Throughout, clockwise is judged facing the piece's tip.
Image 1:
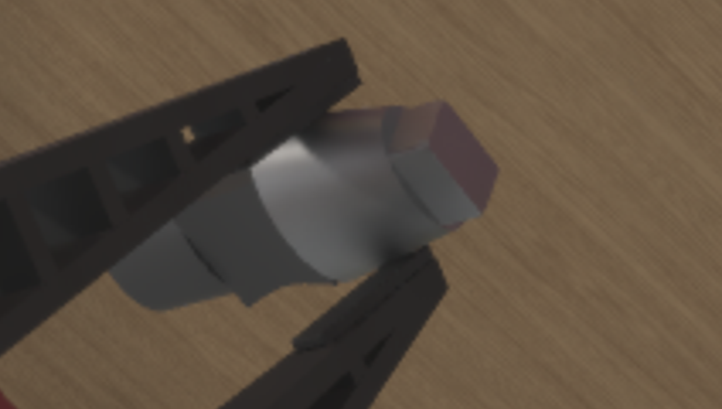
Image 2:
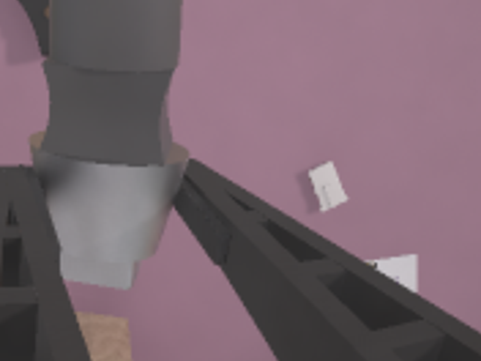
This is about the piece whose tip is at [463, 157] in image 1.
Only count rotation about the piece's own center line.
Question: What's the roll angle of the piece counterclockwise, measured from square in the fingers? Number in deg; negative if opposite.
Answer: 25
